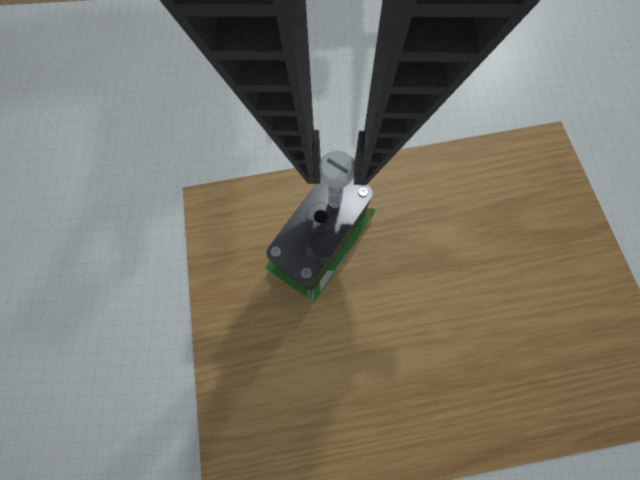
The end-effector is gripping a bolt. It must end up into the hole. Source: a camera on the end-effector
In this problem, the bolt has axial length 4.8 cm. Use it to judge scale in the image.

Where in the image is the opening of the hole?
x=320, y=216
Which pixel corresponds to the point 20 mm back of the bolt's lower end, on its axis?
x=335, y=189
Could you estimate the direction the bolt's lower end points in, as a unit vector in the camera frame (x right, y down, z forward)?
[0.03, 0.23, 0.97]
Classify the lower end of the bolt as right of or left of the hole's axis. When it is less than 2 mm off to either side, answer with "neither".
right
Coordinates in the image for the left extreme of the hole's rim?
x=313, y=216
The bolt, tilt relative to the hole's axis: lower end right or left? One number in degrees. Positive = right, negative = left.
0
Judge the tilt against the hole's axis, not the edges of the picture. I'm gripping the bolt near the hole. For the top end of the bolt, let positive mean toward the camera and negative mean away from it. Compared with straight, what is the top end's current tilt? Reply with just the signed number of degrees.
3
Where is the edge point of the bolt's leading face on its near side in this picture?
x=334, y=207
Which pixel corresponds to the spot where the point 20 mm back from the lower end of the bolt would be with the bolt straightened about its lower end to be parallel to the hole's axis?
x=336, y=187
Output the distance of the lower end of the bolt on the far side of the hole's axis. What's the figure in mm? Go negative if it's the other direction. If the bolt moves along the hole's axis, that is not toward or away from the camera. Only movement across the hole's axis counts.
8.7
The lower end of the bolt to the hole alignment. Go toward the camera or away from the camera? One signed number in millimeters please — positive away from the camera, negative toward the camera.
-8.7
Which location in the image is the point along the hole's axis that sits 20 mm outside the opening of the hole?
x=320, y=204
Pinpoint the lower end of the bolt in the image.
x=334, y=201
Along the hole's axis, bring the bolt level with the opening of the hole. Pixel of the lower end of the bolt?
x=334, y=202
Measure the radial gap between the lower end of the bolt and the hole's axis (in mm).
11.6
